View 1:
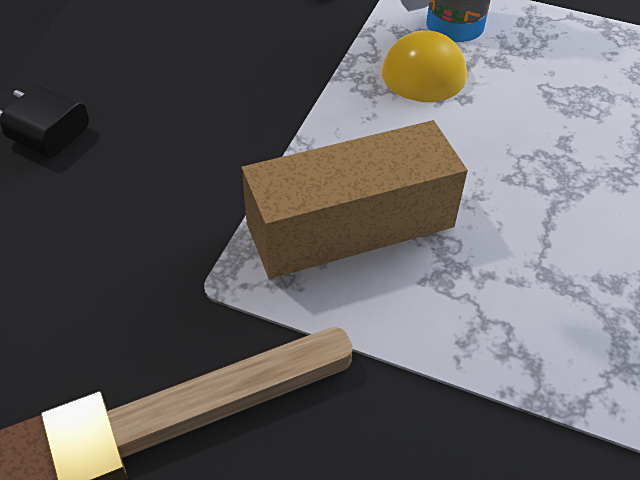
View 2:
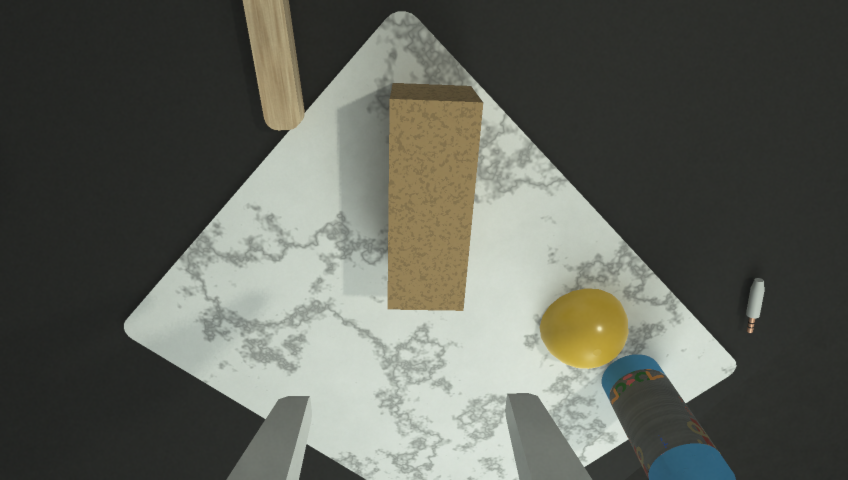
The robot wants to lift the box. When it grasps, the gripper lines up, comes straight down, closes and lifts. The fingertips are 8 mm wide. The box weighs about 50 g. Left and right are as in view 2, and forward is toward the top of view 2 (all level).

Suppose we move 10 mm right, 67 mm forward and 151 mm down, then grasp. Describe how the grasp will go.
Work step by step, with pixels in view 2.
Open fingertips: [376, 59] and [480, 60]
Their height above the table: 15 mm
Way in: clear.
Between the pads: nothing. They close 9 mm to the side of it.
Answer: The fingers miss it, and close on air.
